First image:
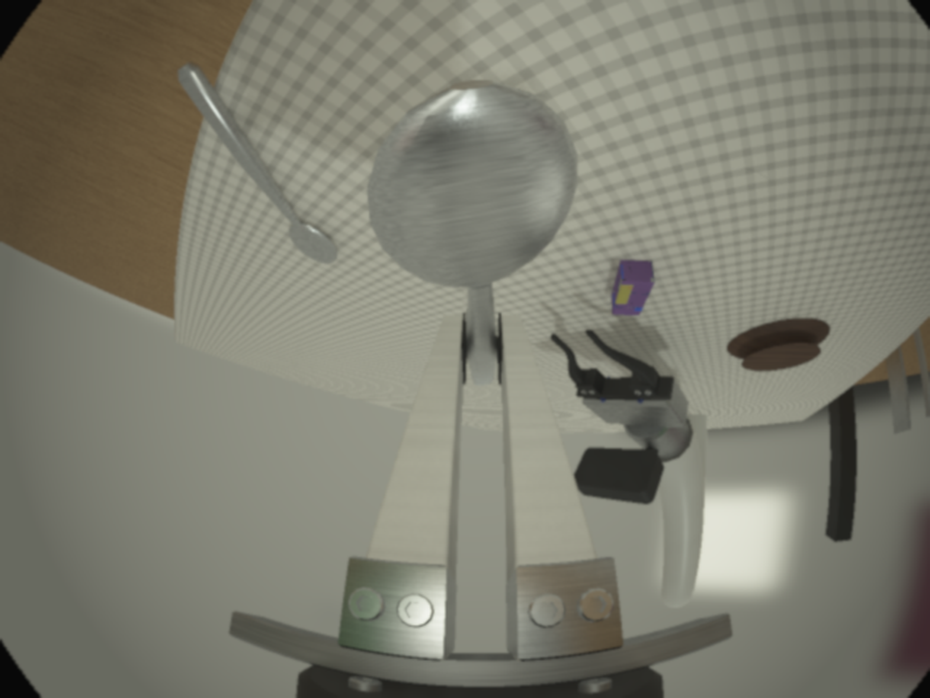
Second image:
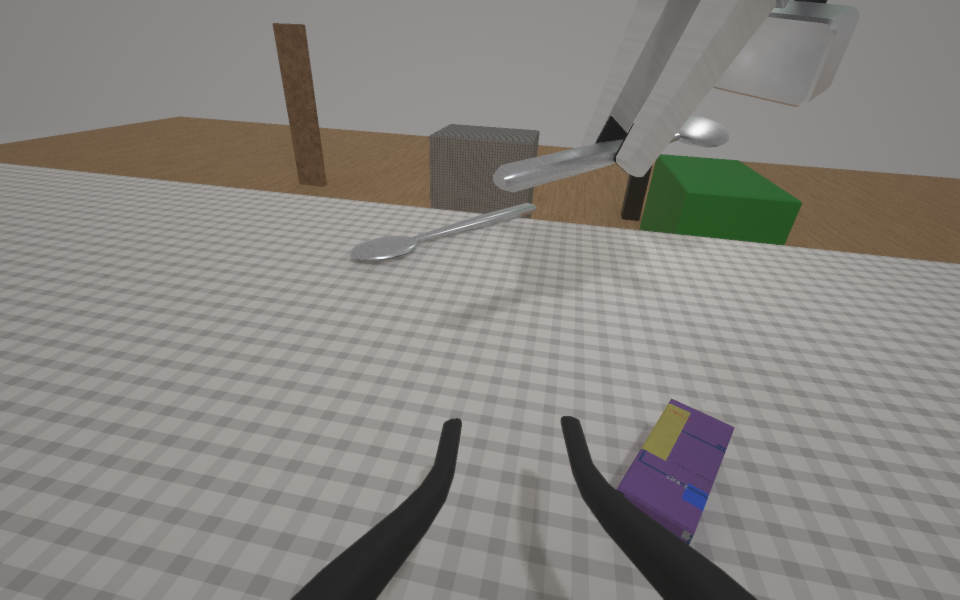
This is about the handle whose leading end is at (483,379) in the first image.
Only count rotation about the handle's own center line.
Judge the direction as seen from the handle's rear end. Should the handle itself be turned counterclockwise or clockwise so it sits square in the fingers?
Clockwise

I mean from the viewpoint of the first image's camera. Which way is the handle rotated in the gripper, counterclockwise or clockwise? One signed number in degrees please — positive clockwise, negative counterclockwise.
-12.6

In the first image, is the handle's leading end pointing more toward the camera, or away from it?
Away
